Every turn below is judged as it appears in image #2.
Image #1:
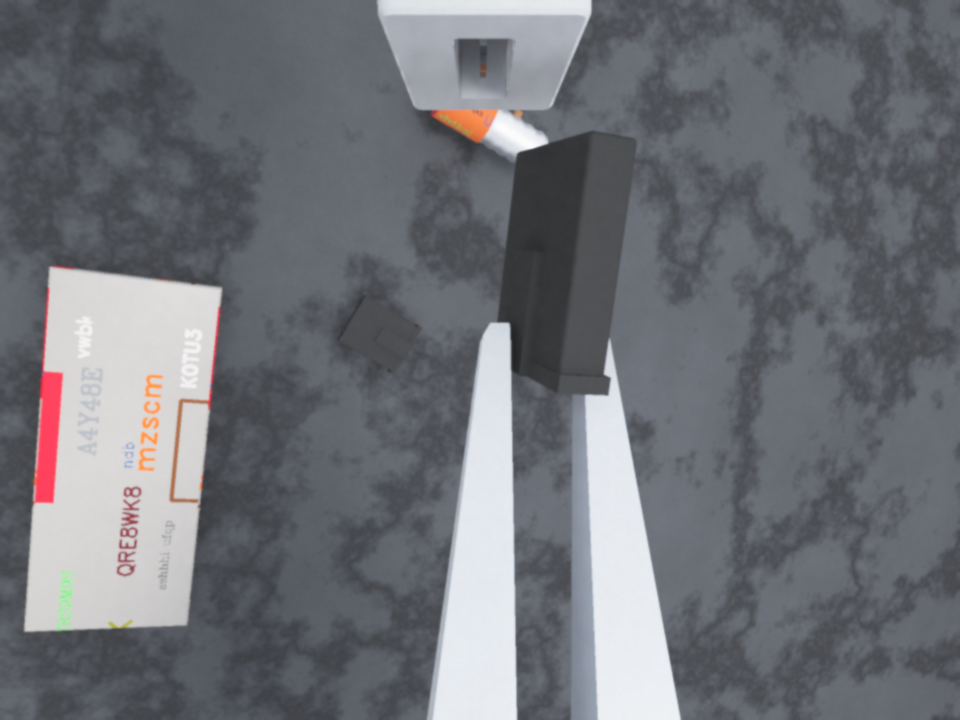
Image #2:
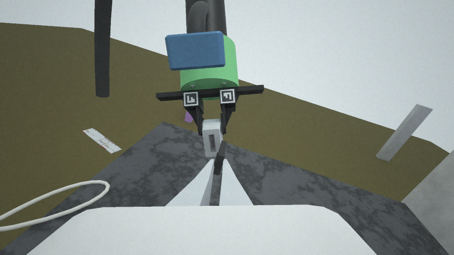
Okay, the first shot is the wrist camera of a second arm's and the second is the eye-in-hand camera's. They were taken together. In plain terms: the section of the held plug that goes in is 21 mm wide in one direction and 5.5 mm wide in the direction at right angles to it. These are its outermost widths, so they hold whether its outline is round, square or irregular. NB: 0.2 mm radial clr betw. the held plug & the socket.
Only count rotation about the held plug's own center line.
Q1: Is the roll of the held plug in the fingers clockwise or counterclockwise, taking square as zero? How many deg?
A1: Clockwise, 15°
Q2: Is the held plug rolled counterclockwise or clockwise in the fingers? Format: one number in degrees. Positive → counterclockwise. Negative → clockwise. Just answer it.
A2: -15
